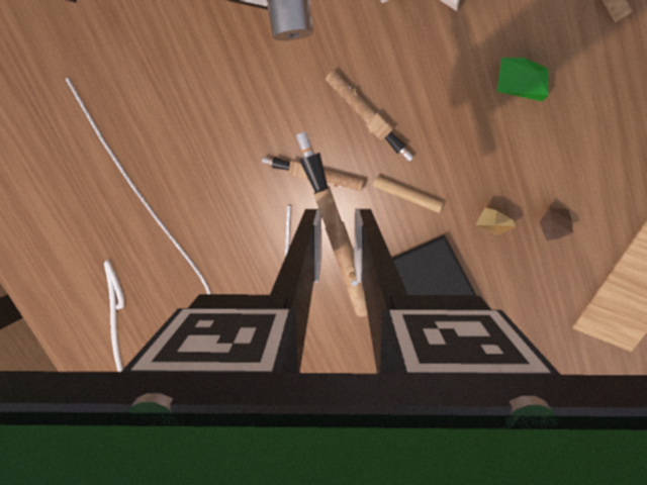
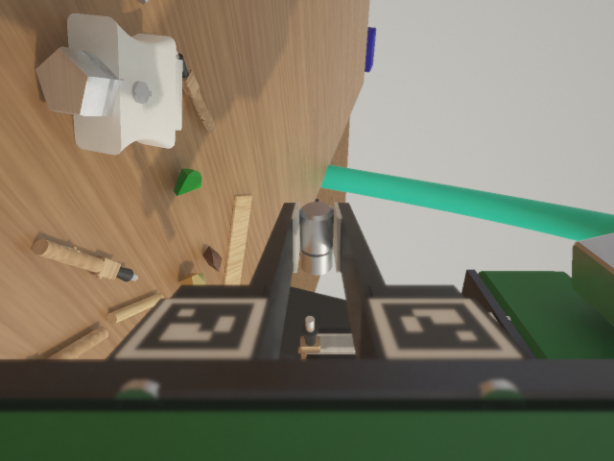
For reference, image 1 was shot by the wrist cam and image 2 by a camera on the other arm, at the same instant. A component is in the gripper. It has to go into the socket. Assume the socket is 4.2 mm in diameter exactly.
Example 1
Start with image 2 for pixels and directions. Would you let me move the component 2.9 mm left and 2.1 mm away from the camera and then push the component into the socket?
Not yet. That move goes the wrong way. Swing the component's back end 12° towards the camera, pivoting on its tip. Move the component 2.9 mm right and 2.1 mm away from the camera. Then push it straight in.
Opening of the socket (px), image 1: [293, 35]
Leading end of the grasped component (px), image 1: [301, 133]
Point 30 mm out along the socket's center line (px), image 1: [308, 138]
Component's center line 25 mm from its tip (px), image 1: [327, 205]
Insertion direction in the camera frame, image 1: [-0.13, -0.95, -0.27]
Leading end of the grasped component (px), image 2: [309, 319]
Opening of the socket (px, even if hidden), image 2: [316, 265]
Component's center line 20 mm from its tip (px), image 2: [310, 341]
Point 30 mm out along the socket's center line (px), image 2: [316, 318]
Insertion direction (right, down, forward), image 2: [0.00, -0.83, -0.56]
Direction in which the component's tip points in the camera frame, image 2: [0.00, -0.69, -0.72]
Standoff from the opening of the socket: 28.0 mm
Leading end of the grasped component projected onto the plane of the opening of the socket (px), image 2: [309, 268]
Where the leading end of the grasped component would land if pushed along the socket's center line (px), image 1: [287, 38]
